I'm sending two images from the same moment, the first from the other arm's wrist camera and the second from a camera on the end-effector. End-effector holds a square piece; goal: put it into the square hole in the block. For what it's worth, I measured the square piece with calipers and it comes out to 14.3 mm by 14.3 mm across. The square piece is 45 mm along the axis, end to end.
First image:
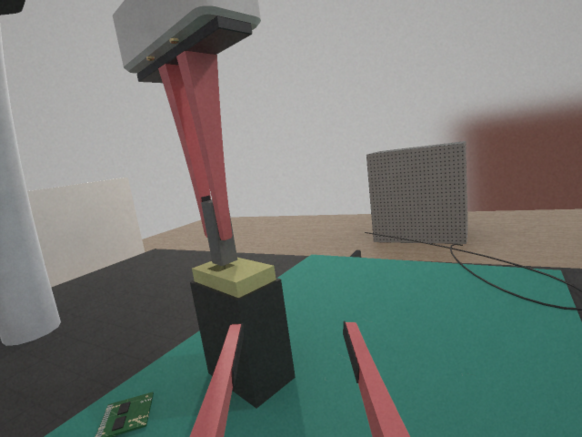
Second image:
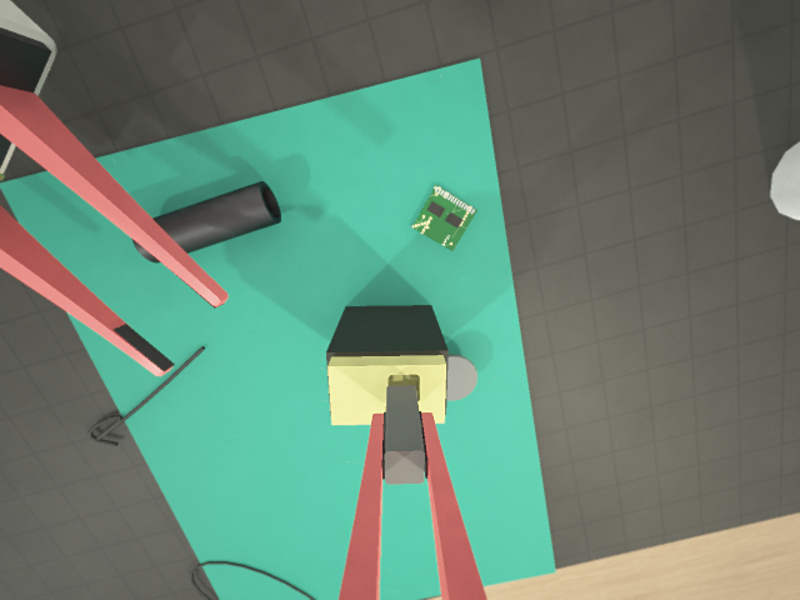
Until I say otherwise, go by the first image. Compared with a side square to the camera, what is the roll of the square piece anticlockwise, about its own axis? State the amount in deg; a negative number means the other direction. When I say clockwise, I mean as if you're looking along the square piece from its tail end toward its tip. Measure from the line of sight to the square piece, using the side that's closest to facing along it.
31

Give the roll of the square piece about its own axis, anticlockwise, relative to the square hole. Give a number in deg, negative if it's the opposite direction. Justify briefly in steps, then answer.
Across its tip, its midline runs from (216, 264) to (233, 258)
Matched to the square hole, that would run from (216, 264) to (233, 258)
So it's rolled about 0°
So: 0
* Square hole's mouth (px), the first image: (221, 266)
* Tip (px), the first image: (225, 261)
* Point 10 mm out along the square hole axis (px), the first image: (218, 253)
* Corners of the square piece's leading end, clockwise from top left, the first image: (211, 263), (227, 257), (238, 259), (222, 266)
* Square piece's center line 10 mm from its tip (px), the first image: (222, 248)
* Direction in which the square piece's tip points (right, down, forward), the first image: [0.13, 0.97, 0.19]
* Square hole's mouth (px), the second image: (404, 388)
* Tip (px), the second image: (401, 398)
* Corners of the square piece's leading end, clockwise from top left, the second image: (386, 385), (416, 385), (416, 411), (386, 411)
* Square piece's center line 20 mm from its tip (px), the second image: (402, 424)
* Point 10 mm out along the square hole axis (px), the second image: (404, 400)
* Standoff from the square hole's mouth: 3.4 mm
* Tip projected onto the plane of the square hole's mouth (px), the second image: (401, 394)
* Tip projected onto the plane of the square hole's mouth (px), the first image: (225, 265)

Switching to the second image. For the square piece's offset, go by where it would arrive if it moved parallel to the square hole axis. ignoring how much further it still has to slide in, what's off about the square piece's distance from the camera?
it's too far

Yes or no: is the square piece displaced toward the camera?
No
